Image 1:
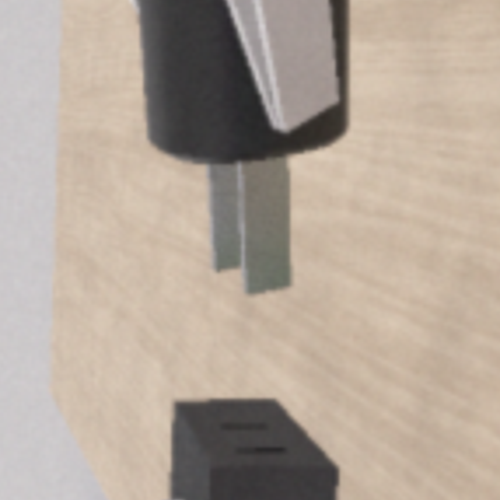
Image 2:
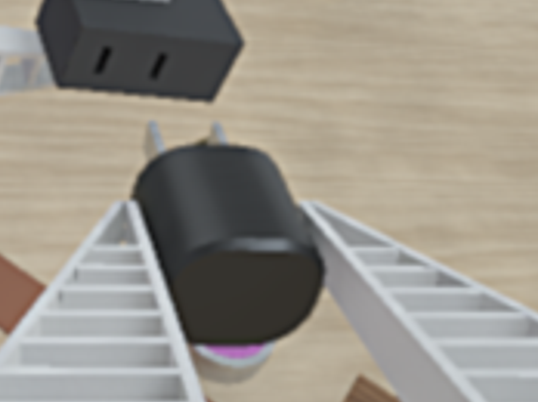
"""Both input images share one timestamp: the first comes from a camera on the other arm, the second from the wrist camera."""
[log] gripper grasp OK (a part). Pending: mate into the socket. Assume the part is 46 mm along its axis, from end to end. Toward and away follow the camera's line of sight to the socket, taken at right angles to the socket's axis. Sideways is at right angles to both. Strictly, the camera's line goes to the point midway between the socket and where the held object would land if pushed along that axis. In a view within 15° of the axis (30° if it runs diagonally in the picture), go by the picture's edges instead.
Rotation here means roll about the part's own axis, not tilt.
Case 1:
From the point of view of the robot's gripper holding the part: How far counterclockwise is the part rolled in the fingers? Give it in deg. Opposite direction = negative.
-6

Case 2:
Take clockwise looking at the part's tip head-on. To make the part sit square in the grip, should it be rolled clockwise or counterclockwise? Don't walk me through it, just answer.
clockwise

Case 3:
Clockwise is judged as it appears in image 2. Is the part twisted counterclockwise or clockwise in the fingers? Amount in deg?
clockwise, 6 deg
